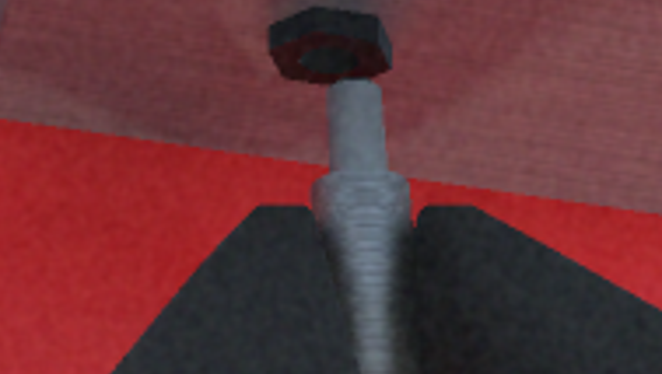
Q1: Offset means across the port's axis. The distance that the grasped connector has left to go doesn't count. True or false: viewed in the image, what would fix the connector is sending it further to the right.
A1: False
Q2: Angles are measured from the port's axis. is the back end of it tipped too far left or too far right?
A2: right
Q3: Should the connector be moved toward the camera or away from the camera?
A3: toward the camera
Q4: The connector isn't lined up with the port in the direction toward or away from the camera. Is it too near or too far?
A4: Too far
